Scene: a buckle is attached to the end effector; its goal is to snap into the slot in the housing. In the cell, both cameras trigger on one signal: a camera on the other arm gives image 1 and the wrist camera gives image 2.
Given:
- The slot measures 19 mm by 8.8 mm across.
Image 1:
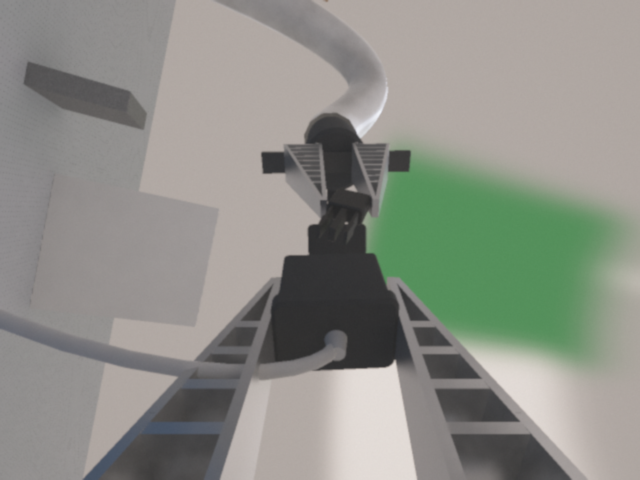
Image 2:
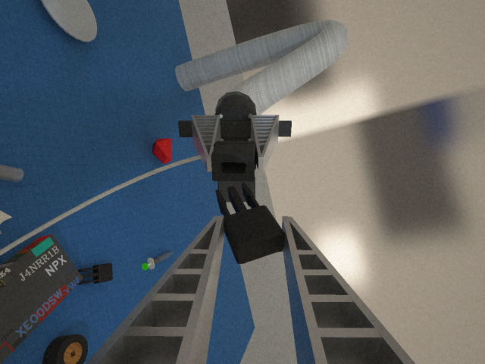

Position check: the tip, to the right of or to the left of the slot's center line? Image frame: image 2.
Right
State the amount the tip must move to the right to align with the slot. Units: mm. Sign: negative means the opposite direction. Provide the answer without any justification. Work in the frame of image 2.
-1.6
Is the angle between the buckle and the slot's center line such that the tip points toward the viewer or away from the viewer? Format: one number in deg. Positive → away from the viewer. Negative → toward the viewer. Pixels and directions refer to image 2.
-3
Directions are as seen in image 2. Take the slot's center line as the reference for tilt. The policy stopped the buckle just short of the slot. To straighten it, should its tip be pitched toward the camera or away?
Its tip should be pitched away from the camera.
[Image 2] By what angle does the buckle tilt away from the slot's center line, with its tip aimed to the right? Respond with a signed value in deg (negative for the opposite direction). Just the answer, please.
-21
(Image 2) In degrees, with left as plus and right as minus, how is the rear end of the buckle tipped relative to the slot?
-21°
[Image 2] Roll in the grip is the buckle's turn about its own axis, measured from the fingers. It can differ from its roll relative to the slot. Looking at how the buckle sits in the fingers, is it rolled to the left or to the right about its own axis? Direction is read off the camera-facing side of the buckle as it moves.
Left
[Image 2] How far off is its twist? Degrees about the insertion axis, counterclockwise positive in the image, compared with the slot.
+7
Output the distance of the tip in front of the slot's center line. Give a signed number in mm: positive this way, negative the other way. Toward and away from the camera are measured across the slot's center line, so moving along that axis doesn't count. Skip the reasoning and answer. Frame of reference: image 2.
+8.7
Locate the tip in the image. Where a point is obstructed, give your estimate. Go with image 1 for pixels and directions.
x=331, y=235
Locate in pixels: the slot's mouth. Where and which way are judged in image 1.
x=330, y=280
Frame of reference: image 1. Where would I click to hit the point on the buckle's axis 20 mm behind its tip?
x=342, y=217
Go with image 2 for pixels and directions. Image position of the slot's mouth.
x=233, y=168
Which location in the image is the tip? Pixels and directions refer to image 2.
x=231, y=192
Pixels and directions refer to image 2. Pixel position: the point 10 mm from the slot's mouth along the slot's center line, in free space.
x=232, y=172
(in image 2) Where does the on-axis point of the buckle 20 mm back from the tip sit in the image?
x=242, y=213
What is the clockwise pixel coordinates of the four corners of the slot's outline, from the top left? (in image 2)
x=220, y=162, x=245, y=162, x=245, y=173, x=220, y=173
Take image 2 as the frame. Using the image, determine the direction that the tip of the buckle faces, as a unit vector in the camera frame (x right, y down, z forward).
[-0.34, -0.49, 0.80]
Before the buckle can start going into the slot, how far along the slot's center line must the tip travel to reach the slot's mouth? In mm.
59.2 mm
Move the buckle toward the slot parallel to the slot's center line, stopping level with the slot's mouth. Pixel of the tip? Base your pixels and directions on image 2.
x=237, y=157
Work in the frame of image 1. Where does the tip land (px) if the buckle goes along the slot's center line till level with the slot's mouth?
x=339, y=299
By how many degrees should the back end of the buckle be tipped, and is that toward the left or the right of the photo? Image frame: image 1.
20°, toward the left.
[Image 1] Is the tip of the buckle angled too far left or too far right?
Too far left
